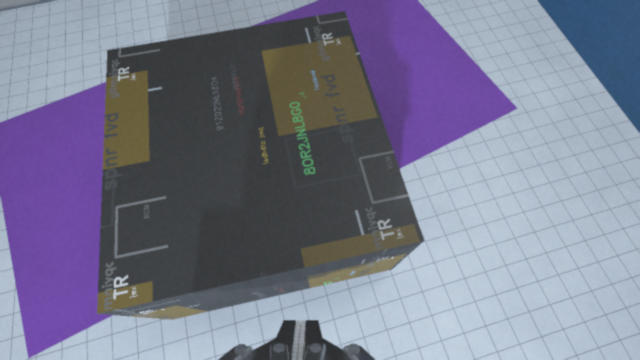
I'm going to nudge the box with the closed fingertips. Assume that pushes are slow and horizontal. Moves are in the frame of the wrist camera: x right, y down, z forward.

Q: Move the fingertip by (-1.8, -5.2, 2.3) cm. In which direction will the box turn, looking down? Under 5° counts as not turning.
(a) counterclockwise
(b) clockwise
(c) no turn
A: c

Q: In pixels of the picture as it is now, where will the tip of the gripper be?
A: (270, 225)

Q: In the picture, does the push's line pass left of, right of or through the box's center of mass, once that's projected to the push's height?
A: Through it
